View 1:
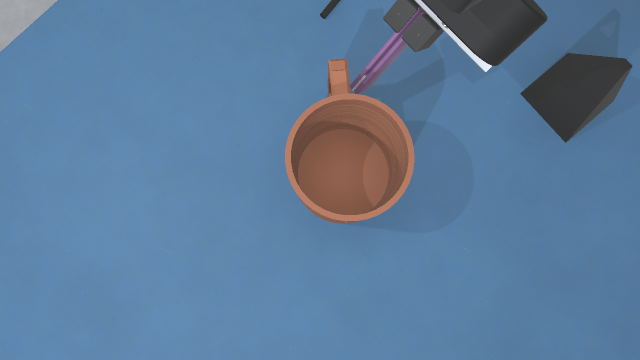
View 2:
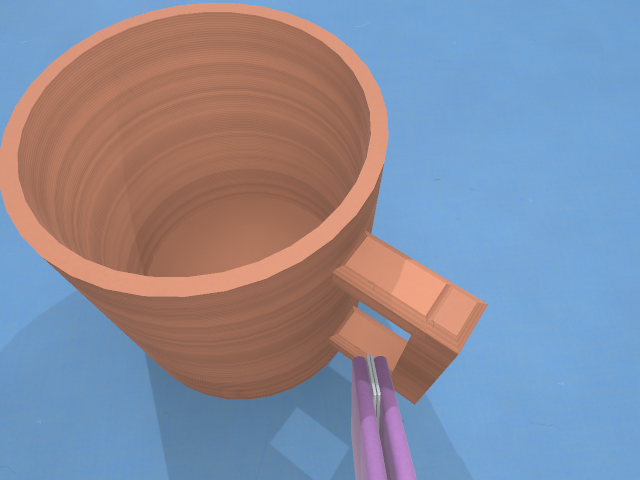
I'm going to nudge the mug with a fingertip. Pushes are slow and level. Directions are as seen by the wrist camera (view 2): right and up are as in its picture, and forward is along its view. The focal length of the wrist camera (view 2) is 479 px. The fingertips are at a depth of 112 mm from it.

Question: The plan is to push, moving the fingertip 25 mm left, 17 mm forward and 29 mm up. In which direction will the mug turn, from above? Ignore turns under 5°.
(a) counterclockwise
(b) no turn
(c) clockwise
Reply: b
